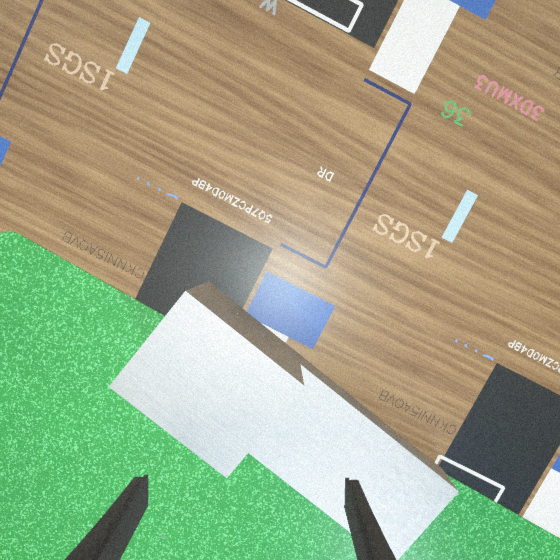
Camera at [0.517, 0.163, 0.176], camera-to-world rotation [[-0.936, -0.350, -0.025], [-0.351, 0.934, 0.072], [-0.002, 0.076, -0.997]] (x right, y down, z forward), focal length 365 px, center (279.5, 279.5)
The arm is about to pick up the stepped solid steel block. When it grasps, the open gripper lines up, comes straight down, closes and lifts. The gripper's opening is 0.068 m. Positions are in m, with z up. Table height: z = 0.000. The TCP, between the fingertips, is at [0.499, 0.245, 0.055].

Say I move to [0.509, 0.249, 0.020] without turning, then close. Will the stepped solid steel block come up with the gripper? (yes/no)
no

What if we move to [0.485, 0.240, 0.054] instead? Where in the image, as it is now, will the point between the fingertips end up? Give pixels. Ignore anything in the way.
[287, 487]

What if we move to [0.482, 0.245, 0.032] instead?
[289, 467]
